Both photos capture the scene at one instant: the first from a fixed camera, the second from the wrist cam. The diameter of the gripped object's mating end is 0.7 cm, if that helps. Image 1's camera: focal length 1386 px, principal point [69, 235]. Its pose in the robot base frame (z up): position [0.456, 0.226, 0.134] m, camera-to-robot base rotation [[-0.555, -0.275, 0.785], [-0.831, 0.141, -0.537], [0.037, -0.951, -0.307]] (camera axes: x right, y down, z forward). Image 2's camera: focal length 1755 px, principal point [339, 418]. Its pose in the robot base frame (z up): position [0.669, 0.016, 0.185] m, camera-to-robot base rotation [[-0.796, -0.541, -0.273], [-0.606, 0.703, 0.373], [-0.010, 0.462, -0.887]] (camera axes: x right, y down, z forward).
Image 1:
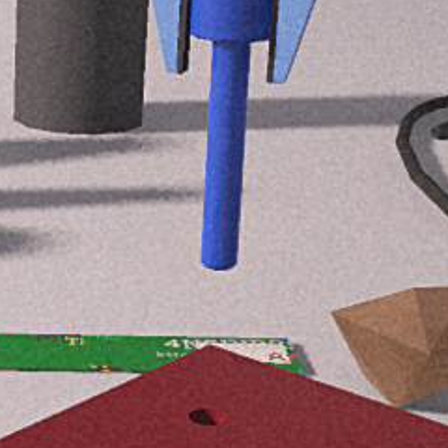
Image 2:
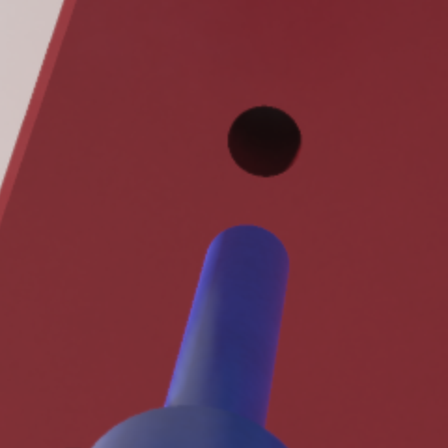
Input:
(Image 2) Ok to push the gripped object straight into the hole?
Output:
Yes. It's lined up and straight, so slide it straight in.
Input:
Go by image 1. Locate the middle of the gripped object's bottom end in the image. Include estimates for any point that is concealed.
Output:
[218, 266]
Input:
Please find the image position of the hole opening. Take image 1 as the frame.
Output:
[207, 417]
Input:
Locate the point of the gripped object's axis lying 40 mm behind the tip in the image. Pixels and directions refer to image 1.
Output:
[231, 52]
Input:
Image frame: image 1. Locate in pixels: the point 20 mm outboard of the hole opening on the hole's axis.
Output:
[214, 320]
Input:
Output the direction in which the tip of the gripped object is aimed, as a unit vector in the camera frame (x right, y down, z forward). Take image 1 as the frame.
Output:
[-0.03, 0.96, 0.28]
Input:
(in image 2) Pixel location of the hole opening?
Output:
[264, 141]
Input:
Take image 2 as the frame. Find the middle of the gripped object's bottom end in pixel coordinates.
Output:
[248, 261]
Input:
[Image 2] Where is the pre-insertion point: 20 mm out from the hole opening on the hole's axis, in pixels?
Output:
[254, 214]
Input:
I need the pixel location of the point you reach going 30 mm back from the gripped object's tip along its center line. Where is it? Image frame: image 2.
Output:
[214, 420]
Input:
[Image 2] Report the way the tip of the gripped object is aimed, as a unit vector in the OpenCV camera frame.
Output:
[0.03, -0.44, 0.90]
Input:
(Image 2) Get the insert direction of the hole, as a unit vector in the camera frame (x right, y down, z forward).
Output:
[0.01, -0.46, 0.89]
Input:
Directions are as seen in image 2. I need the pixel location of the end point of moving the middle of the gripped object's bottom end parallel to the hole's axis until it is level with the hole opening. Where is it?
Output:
[265, 141]
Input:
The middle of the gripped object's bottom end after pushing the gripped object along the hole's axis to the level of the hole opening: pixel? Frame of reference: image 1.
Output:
[207, 417]
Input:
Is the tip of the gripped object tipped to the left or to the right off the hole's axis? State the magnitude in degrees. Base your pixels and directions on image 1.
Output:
right, 1°
